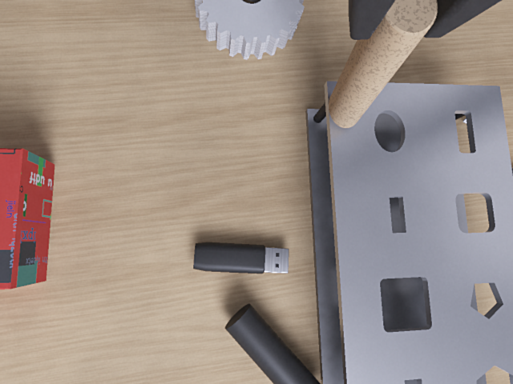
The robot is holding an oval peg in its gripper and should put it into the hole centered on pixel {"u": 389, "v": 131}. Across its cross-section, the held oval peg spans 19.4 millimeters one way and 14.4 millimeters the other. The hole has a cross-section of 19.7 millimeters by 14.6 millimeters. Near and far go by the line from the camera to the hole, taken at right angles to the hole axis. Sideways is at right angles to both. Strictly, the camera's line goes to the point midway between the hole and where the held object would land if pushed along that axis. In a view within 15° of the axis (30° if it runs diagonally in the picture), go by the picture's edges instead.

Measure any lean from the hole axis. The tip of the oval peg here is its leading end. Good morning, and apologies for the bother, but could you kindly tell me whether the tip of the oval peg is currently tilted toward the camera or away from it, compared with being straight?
Away

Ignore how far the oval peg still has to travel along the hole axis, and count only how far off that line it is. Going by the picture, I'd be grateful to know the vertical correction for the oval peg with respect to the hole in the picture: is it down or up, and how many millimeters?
Down, 20.8 mm

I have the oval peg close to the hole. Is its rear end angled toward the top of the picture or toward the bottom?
Top

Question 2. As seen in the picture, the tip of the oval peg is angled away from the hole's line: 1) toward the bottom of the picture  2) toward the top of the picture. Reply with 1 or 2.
1

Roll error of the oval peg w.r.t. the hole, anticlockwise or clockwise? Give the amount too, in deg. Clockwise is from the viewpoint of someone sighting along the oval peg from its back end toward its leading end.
1° clockwise

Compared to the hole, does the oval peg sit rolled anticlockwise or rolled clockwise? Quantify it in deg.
1° clockwise

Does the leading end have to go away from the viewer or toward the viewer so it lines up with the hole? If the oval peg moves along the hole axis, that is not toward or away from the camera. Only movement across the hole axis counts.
away

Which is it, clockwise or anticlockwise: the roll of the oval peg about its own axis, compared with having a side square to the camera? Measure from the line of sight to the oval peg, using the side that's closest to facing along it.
anticlockwise

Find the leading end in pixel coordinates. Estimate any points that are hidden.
(344, 107)

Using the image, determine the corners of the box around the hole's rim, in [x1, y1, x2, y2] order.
[374, 110, 405, 152]

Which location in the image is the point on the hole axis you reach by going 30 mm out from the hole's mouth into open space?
(431, 104)

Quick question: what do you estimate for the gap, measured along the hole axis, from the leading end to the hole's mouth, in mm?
1.0

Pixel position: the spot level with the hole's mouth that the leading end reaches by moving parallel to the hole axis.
(343, 108)

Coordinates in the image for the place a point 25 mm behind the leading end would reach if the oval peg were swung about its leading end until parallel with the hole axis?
(369, 81)
